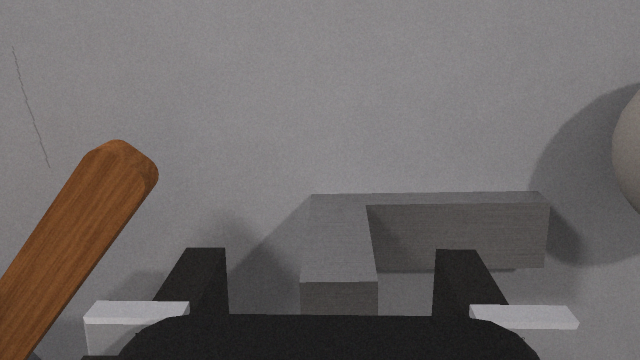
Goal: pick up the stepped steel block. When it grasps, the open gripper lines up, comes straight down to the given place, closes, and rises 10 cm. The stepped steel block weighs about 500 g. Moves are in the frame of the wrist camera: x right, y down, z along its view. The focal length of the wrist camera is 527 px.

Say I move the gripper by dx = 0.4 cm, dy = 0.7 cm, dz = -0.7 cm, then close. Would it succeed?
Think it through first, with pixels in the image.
Open fingertips: (236, 311) and (450, 313)
Their height above the table: 6.3 cm
Way in: clear.
The fingers overlap it by 1.0 cm from their tips.
Width at the pads: 2.0 cm
Once gripped, the pads press on it head-on.
Weight: about 500 g
Center of mass: (385, 251), 1.6 cm horizontally from the middle of where it's gripped
The pads can hold that.
Answer: Yes.

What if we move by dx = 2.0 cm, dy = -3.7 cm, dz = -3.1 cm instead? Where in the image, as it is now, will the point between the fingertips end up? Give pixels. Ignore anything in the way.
(413, 154)

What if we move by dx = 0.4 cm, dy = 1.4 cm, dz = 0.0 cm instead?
(344, 329)

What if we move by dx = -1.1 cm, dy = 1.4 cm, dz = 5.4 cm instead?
(299, 291)

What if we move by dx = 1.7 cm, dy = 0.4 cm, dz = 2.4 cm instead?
(378, 280)

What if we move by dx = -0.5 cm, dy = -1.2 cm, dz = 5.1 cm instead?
(314, 228)

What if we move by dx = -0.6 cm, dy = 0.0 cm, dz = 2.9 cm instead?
(312, 267)
